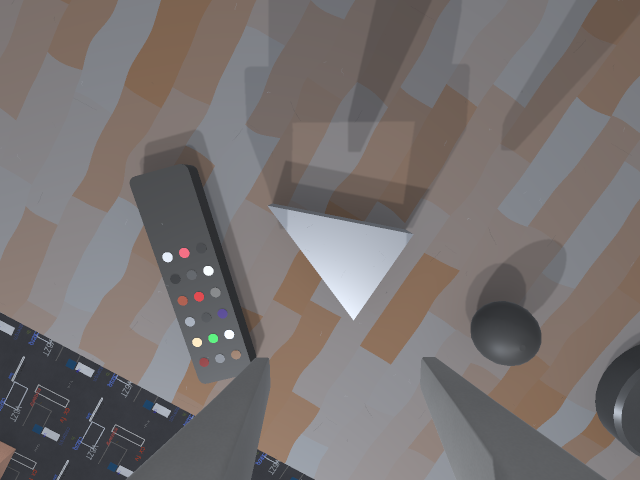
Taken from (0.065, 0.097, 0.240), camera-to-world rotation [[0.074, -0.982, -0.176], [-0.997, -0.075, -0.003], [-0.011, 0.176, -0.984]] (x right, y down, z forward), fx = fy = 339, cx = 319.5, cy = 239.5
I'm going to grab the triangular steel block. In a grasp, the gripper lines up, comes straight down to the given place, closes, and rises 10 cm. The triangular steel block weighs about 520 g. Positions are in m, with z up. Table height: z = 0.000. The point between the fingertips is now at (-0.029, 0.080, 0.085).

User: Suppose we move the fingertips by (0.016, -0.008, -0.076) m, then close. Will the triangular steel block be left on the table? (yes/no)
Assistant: yes

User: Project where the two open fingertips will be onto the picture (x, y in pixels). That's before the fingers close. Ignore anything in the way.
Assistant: (299, 292) and (404, 292)
